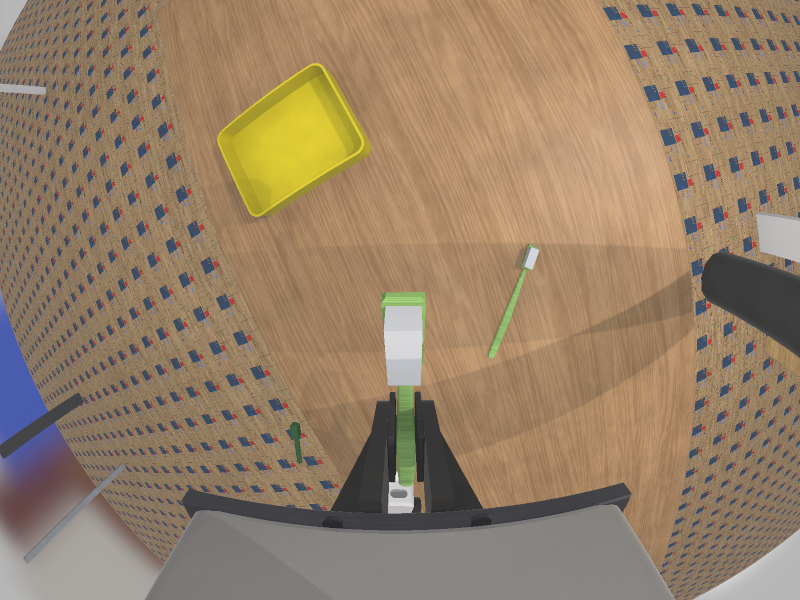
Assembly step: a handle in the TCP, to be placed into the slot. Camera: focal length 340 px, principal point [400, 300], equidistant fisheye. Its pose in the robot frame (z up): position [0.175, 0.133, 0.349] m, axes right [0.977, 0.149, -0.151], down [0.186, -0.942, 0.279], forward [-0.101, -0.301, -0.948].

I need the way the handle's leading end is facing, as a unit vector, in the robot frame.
[0.10, -0.92, -0.38]
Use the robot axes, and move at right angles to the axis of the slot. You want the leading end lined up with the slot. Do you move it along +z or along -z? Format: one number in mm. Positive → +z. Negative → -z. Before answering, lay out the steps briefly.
Move right ≈ -2.9 mm, along [1.00, -0.01, 0.05]
Move farther from the camera ≈ 4.7 mm, along [0.05, 0.29, -0.96]
z: -2.9 × 0.05 + 4.7 × -0.96 = -4.7 mm
Final answer: -4.7
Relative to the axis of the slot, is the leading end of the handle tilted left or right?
right
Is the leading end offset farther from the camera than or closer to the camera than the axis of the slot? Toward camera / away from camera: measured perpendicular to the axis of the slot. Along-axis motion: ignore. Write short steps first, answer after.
Leading end at [406, 484], slot at [398, 493]
Gap along the axis ≈ 26.1 mm
Pushed straight in, it lands at [401, 501]
Its miss has a component of 6.7 px closer to the camera
Scale that way ≈ 1.42 px/mm
Offset = 6.7 / 1.42 = 4.7 mm
Final answer: closer
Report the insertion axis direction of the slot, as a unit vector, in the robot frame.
[0.00, -0.96, -0.29]
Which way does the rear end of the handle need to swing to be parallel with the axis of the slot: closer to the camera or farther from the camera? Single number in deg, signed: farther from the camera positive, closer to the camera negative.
6
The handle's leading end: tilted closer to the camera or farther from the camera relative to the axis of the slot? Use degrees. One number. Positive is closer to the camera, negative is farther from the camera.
-6
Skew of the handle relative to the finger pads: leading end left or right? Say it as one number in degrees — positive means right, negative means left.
0
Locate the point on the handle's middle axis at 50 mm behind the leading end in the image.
[405, 446]
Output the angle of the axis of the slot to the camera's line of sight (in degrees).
24 degrees
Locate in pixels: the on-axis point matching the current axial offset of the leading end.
[403, 476]
